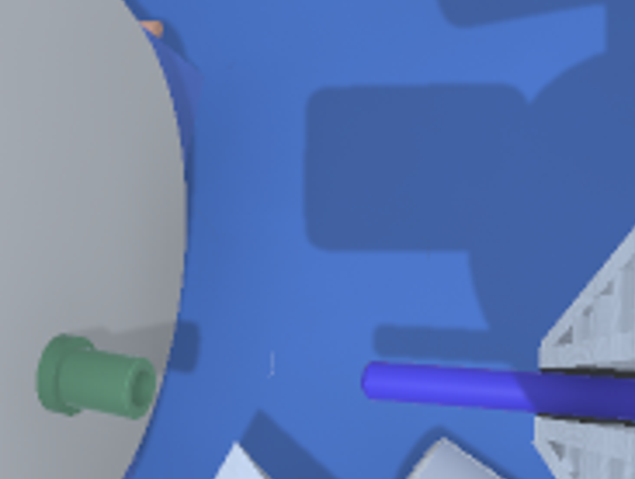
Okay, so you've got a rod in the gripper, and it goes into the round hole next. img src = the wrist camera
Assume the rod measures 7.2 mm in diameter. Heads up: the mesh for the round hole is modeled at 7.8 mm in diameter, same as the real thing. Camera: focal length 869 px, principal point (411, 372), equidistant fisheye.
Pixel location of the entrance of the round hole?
(141, 389)
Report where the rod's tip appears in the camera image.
(365, 379)
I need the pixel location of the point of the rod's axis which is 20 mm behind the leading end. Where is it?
(471, 387)
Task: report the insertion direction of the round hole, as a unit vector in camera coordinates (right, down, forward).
[-0.97, -0.16, 0.19]
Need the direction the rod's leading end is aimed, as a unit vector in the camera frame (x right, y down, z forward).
[-0.96, -0.07, 0.25]
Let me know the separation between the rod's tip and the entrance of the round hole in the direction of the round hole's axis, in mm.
44
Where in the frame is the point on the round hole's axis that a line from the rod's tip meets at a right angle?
(354, 428)
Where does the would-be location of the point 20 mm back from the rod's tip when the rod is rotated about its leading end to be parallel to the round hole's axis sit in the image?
(471, 397)
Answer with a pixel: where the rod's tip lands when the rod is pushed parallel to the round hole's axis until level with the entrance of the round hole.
(154, 344)
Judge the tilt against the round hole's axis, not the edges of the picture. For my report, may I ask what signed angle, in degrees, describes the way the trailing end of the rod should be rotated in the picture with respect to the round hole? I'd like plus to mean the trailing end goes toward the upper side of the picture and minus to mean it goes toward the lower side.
-5°
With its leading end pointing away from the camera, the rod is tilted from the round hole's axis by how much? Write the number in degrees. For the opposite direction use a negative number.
4
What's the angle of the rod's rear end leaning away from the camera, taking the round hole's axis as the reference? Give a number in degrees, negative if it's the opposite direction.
-4
